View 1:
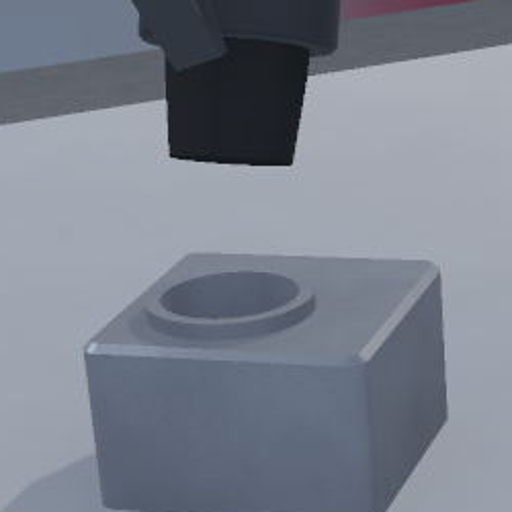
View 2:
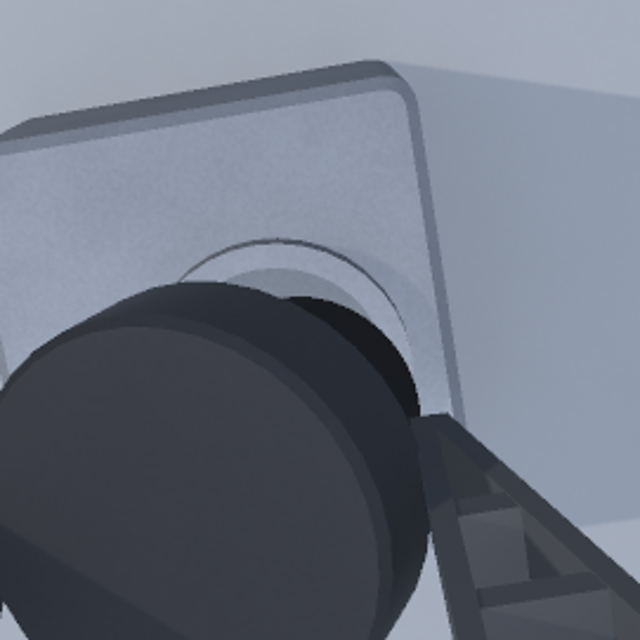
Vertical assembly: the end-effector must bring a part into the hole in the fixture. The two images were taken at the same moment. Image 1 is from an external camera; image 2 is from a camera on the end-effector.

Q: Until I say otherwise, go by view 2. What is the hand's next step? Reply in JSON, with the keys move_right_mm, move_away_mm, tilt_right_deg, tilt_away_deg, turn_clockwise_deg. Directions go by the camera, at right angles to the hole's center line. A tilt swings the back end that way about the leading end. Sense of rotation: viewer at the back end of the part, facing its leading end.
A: {"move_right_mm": -4.6, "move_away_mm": 6.6, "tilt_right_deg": 20, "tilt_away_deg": -3, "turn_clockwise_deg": 0}
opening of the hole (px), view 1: x=229, y=294
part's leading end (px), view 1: x=230, y=160
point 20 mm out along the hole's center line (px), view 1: x=222, y=213
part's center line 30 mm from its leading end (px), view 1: x=238, y=26
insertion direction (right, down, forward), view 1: [0.08, 0.91, 0.41]
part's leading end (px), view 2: x=310, y=406
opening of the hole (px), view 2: x=276, y=376
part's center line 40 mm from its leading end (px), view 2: x=167, y=538
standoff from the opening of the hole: 34 mm
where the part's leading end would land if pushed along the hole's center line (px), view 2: x=308, y=334
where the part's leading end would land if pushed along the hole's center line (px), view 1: x=243, y=303
